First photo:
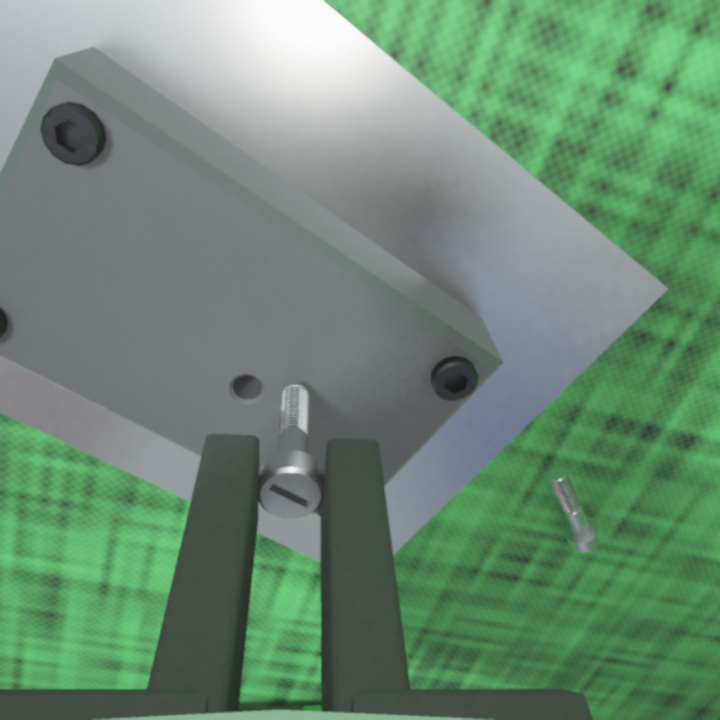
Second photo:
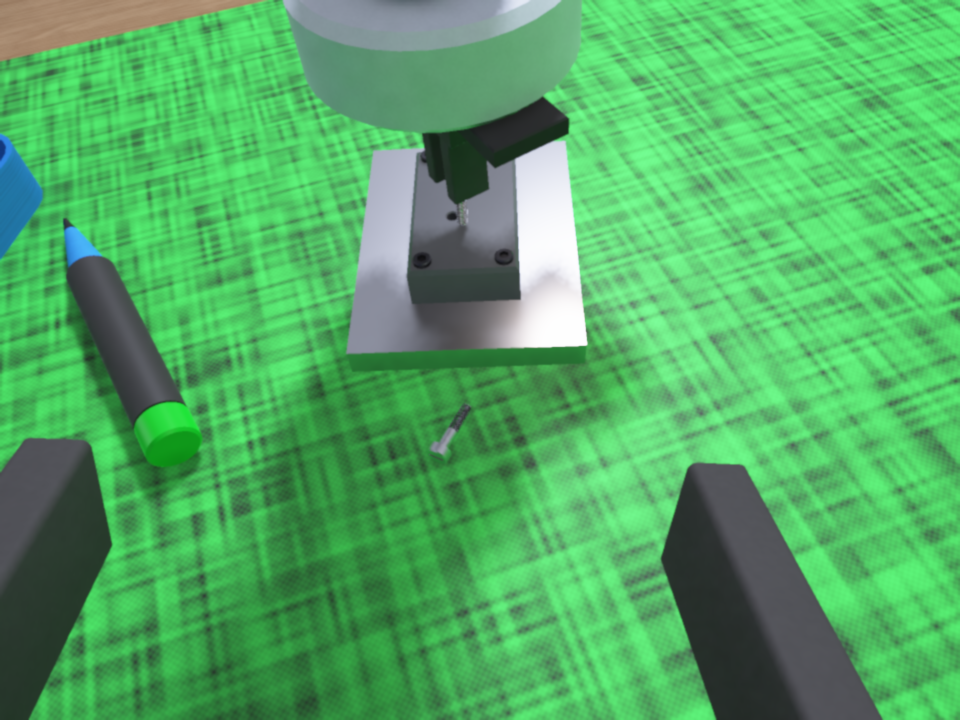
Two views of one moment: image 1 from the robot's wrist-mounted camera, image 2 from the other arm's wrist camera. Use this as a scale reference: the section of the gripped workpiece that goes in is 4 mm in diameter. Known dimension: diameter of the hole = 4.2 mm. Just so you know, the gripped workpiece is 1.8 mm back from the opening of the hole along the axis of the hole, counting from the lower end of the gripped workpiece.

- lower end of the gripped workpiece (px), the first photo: [295, 395]
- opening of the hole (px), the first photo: [247, 389]
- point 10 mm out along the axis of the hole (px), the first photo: [240, 431]
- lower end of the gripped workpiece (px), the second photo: [462, 222]
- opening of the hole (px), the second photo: [452, 215]
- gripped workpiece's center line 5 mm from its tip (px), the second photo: [461, 211]
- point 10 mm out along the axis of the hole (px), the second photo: [449, 195]
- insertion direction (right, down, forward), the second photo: [0.06, 0.60, 0.80]
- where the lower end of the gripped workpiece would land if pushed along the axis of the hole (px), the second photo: [463, 226]
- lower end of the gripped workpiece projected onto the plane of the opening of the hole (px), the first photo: [295, 388]
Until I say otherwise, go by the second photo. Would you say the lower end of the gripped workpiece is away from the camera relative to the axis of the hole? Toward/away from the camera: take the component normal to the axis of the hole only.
no
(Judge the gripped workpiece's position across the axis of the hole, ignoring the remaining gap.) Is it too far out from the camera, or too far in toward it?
Too far in toward the camera, 6 mm.
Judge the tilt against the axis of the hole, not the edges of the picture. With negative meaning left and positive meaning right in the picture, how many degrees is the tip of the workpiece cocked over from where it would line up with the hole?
-2°
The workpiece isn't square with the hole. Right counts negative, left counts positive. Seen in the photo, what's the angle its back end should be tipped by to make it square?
2°
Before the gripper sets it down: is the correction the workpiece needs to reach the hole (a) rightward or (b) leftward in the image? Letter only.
b
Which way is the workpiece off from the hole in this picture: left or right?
right
